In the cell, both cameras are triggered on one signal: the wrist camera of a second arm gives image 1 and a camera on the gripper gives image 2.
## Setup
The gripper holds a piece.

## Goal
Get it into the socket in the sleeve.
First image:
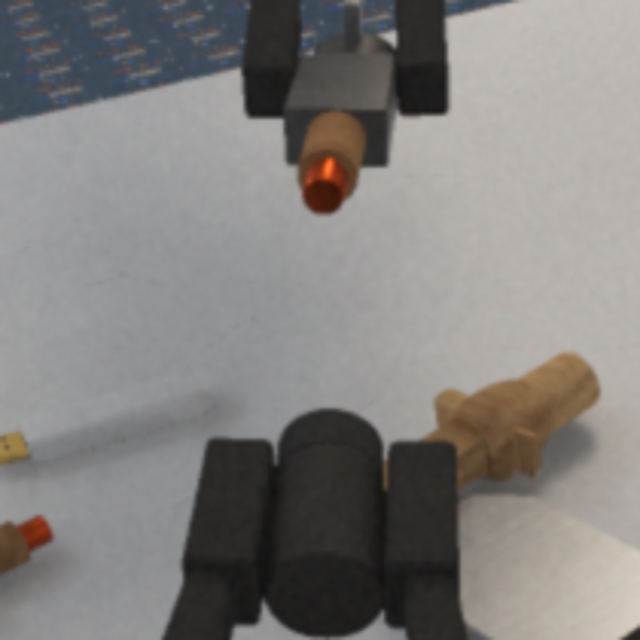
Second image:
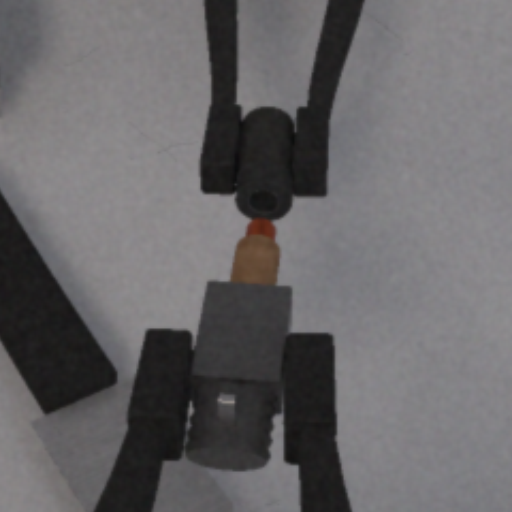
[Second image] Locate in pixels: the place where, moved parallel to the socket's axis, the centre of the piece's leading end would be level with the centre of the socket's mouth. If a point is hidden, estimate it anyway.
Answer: (267, 133)
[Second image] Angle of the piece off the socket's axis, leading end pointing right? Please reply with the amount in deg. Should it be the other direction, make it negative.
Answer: 4.0
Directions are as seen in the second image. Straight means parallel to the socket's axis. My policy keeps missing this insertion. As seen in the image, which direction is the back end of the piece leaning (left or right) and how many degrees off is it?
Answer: Left, 4.0 degrees
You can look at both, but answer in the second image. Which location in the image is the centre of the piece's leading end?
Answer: (261, 228)
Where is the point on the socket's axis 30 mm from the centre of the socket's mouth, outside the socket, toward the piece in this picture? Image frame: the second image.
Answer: (257, 317)
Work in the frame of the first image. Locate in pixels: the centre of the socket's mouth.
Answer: (330, 449)
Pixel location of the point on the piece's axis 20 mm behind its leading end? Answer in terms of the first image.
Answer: (339, 126)
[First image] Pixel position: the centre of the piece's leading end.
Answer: (322, 197)
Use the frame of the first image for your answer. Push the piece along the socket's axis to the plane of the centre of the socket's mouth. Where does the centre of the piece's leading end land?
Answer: (314, 310)
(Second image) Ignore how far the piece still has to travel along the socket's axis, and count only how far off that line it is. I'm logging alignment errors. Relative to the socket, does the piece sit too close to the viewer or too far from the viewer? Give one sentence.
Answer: It sits too close to the viewer.
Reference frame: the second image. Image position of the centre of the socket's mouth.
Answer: (263, 202)
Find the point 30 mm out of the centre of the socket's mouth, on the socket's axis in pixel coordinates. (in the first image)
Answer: (336, 305)
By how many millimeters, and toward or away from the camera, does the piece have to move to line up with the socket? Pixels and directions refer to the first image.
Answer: 17.3 mm away from the camera.
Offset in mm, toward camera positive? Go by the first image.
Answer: 17.3 mm
